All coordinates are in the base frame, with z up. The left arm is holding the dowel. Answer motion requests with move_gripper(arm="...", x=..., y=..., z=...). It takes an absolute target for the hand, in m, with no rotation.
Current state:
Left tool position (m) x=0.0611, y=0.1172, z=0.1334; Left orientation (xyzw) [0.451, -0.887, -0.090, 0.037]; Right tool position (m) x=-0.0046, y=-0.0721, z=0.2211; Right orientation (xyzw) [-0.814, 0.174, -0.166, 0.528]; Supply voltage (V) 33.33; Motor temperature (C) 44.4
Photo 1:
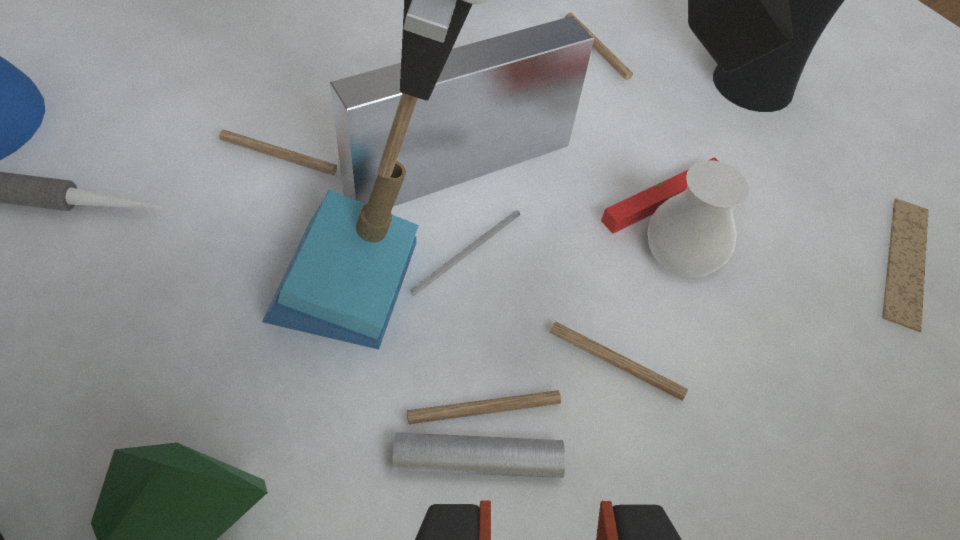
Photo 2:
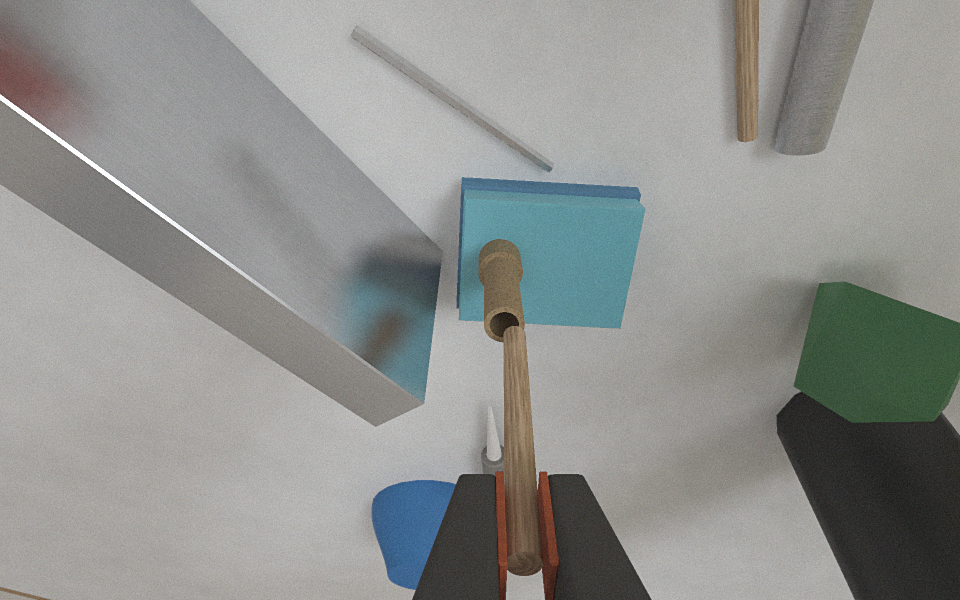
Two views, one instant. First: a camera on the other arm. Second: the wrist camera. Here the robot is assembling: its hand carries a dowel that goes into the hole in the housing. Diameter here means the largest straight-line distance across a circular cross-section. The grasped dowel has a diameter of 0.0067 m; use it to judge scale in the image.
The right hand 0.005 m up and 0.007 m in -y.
move_gripper(arm="right", x=-0.0046, y=-0.0791, z=0.2261)
